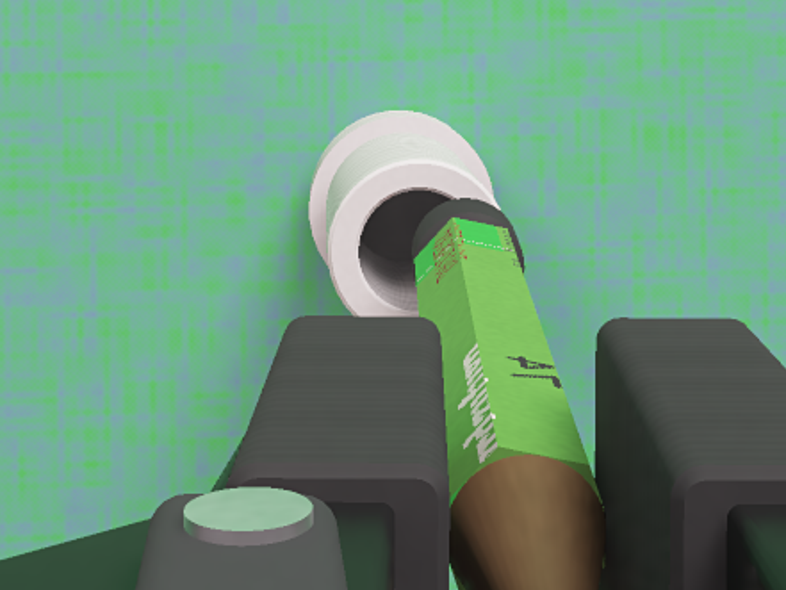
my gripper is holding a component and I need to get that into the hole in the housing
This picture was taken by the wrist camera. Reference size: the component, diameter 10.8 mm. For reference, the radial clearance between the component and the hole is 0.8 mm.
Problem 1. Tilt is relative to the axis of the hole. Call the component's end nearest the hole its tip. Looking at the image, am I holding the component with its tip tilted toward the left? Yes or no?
No
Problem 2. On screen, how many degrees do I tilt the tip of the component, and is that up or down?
4°, down
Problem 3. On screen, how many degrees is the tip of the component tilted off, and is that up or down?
4°, up
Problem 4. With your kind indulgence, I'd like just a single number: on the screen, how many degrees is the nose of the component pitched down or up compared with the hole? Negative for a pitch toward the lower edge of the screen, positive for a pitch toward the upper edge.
+4°
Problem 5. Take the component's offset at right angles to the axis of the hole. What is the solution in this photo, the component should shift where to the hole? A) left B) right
A
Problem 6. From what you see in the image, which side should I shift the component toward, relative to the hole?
The left
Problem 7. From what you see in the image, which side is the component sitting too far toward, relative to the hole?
The right
